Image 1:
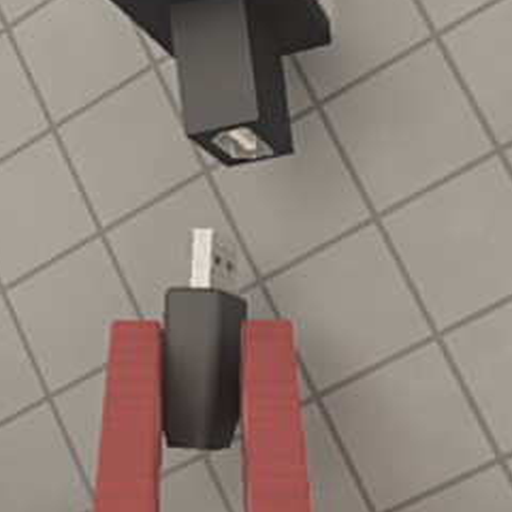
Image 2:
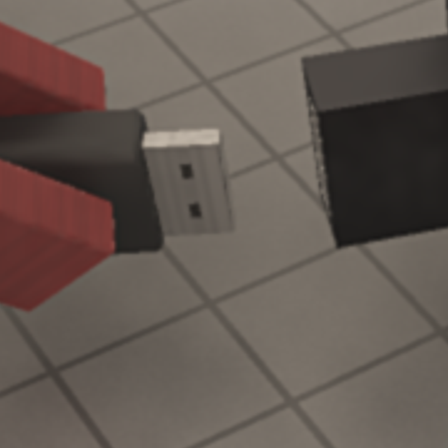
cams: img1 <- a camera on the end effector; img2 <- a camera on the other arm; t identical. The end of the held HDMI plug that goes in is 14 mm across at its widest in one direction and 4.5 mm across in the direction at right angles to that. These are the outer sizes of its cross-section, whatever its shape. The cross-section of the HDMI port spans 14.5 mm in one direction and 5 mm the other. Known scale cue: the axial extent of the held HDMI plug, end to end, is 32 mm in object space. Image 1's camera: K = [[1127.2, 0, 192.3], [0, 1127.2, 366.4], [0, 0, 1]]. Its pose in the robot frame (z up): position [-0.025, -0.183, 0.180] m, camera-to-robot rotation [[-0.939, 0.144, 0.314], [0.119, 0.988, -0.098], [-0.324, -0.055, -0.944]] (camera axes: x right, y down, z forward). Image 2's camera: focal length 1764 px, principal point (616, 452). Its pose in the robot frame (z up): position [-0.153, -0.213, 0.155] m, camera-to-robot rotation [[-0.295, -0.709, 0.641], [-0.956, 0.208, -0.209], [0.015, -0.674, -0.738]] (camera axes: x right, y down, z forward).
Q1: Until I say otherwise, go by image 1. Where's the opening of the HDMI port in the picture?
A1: (242, 144)
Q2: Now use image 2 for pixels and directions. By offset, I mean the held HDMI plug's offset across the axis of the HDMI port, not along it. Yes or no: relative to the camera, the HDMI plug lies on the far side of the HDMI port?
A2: Yes
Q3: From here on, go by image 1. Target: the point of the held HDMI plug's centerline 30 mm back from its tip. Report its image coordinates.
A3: (199, 432)
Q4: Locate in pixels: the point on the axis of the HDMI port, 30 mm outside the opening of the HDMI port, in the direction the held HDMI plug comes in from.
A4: (268, 349)
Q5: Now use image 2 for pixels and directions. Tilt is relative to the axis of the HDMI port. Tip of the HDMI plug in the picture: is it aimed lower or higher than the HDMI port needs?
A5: lower
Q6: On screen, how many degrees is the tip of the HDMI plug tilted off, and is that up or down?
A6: 7°, down
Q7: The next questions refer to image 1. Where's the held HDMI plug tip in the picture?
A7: (211, 235)
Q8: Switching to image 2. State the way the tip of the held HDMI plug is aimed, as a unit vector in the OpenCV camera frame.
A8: [0.99, -0.07, 0.09]
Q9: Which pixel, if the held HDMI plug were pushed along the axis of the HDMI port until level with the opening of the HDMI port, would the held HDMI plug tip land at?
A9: (313, 162)
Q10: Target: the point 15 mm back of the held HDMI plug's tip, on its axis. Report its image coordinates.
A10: (102, 184)
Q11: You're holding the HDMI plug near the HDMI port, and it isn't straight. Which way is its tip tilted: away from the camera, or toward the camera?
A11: toward
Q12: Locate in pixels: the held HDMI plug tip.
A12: (227, 177)
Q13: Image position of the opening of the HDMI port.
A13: (319, 155)
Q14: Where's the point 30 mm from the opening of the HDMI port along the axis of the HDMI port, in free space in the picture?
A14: (58, 200)
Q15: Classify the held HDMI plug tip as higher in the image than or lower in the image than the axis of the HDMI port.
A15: Lower
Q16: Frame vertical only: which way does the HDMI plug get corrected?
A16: Toward the top
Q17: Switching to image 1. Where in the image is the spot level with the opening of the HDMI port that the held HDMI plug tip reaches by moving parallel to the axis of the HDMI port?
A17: (203, 168)
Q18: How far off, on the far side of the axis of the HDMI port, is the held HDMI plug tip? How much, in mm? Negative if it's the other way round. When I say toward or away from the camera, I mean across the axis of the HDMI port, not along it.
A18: 10
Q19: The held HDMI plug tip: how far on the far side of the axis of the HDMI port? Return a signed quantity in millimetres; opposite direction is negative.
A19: 10
